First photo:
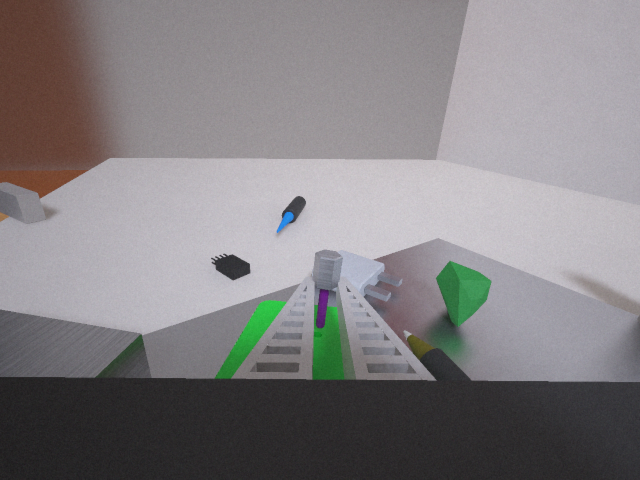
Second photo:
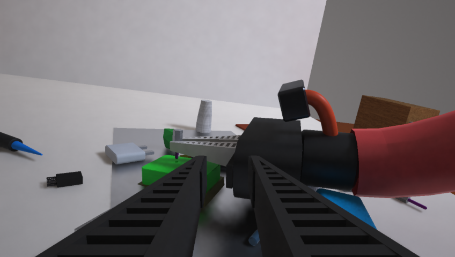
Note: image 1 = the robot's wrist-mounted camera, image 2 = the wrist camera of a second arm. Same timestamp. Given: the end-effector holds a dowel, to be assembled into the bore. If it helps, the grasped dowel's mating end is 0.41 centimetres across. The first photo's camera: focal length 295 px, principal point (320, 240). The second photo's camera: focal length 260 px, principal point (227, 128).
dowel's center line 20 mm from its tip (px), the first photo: (324, 287)
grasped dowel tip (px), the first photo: (319, 327)
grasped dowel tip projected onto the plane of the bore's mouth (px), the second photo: (176, 161)
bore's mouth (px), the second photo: (176, 161)
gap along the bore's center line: 3.2 mm
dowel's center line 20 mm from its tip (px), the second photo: (177, 142)
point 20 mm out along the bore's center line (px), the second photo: (176, 145)
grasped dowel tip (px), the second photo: (176, 158)

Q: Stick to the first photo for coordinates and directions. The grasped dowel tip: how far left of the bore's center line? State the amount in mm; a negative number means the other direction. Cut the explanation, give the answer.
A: -0.9
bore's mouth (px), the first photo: (317, 334)
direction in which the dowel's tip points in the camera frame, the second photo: [-0.08, 0.98, 0.19]
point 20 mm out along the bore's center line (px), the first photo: (320, 293)

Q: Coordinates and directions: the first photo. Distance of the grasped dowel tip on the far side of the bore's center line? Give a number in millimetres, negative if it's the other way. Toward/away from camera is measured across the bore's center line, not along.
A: 0.4
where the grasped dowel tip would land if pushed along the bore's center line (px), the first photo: (319, 334)

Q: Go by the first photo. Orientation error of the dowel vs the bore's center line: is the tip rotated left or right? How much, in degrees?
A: 2 deg left

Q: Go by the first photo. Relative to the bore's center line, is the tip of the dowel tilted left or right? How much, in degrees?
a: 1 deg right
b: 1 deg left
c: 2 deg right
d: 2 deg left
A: d

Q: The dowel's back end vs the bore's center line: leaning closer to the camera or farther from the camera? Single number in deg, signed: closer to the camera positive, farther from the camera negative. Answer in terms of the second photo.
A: -1
